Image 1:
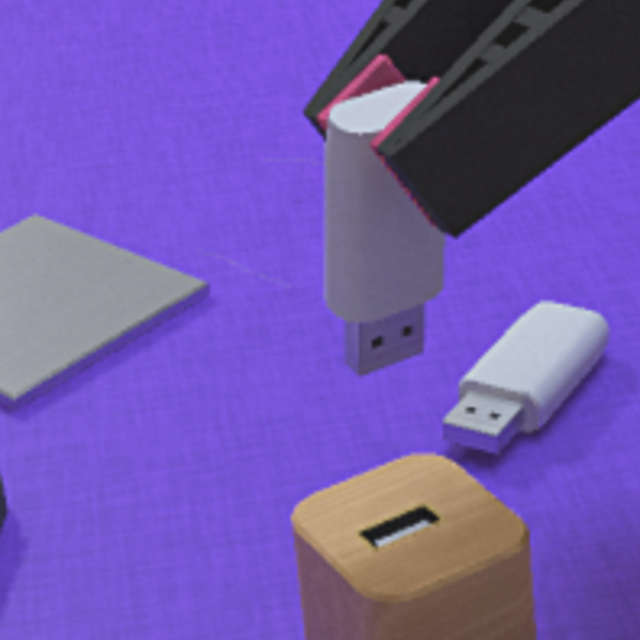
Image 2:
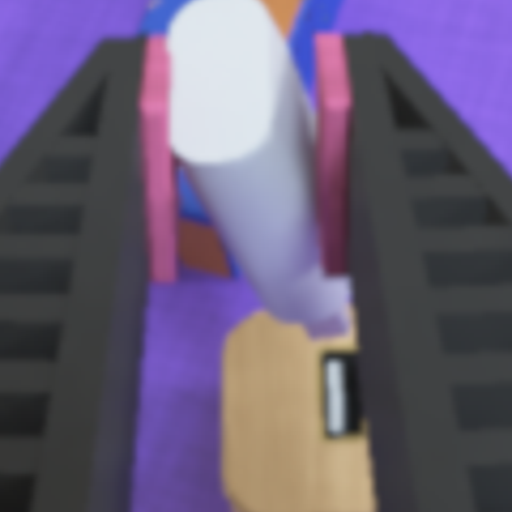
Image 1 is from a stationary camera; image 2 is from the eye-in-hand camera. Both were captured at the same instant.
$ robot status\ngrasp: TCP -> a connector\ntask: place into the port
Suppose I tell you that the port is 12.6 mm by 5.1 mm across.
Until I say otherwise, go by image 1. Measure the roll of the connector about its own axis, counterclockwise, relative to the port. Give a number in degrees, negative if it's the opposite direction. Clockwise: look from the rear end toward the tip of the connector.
0.0
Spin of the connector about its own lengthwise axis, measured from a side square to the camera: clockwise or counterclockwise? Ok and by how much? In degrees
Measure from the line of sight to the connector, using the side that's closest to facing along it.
32.4° counterclockwise
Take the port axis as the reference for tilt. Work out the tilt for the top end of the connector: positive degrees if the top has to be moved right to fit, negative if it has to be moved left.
-4.6°
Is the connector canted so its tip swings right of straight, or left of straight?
Left
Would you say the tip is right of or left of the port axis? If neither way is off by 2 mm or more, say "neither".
neither
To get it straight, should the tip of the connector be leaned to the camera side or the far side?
Lean it 7.6° to the camera side.
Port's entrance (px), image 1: (399, 526)
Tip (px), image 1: (384, 358)
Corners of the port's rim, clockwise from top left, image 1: (357, 532), (424, 504), (441, 519), (374, 548)
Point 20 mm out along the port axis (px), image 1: (390, 419)
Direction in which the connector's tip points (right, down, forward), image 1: [0.01, 0.88, 0.48]
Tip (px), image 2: (327, 291)
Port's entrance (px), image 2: (341, 393)
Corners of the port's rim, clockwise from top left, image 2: (320, 351), (358, 348), (363, 437), (324, 439)
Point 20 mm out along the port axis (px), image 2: (334, 332)
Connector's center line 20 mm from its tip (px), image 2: (286, 210)
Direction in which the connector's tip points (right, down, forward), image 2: [0.27, 0.60, 0.75]
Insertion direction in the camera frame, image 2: [0.12, 0.62, 0.77]
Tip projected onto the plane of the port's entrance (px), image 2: (340, 392)
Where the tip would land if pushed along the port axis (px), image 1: (399, 527)
